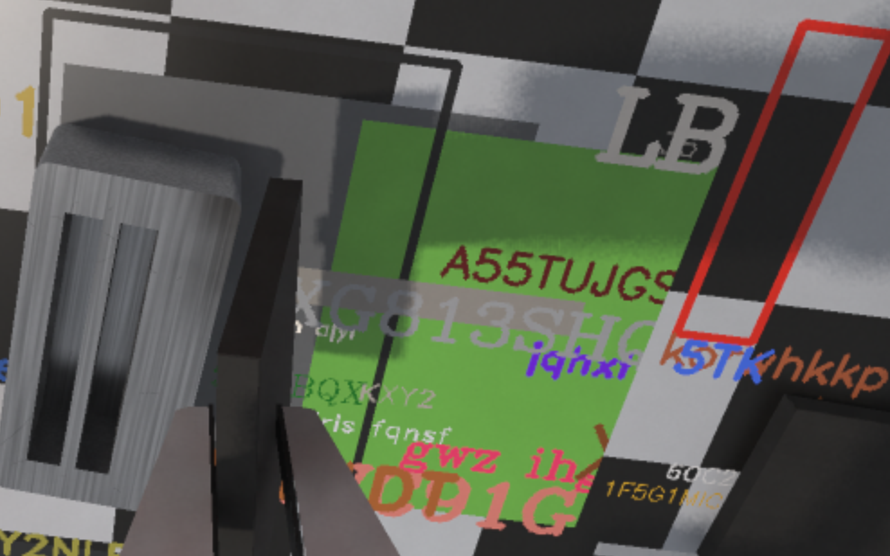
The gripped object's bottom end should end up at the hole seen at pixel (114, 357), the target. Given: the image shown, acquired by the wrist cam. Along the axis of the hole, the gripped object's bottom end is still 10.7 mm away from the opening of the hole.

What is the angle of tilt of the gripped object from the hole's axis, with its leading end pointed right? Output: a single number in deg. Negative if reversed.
+10

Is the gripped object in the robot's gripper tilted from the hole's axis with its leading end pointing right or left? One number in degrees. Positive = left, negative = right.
-10

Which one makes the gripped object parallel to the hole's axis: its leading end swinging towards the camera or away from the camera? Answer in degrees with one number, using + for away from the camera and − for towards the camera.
+5

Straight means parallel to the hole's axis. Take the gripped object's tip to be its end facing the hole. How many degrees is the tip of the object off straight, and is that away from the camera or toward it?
5°, toward the camera

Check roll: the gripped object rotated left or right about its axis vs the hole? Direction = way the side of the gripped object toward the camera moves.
left

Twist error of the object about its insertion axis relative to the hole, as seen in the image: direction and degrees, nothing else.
counterclockwise 11°

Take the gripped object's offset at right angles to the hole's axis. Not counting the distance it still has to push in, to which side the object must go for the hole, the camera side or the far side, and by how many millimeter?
To the far side, 17 mm.

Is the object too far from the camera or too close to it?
Too close to the camera, by 17 mm.

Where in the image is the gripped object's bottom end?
x=279, y=320

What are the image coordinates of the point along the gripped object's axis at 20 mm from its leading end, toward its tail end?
x=263, y=394

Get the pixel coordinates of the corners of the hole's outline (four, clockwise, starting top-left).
x=120, y=223, x=158, y=230, x=108, y=474, x=74, y=468

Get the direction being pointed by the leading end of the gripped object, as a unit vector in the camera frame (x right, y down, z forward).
[0.20, -0.50, 0.84]

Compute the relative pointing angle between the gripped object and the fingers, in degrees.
13

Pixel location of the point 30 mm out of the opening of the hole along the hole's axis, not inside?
x=94, y=461

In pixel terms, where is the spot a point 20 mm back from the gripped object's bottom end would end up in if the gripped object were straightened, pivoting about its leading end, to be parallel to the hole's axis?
x=286, y=388

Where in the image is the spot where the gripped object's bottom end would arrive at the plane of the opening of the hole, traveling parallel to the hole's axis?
x=277, y=289
